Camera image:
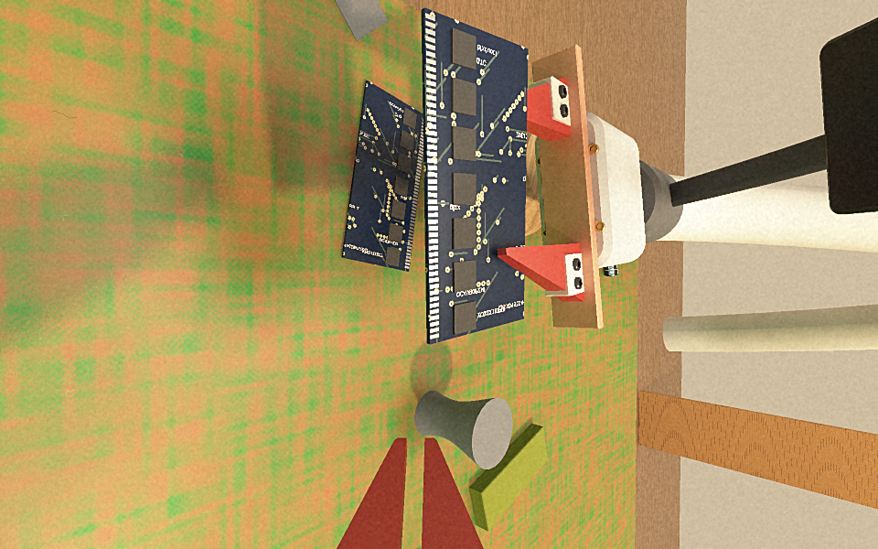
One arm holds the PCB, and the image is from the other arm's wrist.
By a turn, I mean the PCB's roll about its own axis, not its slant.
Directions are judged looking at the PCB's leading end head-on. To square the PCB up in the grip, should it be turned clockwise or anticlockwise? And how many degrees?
anticlockwise, 8 degrees
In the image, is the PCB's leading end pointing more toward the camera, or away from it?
toward
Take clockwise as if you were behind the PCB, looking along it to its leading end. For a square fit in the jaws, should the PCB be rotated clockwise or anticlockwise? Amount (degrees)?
clockwise, 8 degrees
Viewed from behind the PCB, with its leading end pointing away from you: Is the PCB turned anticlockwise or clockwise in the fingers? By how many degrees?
anticlockwise, 8 degrees
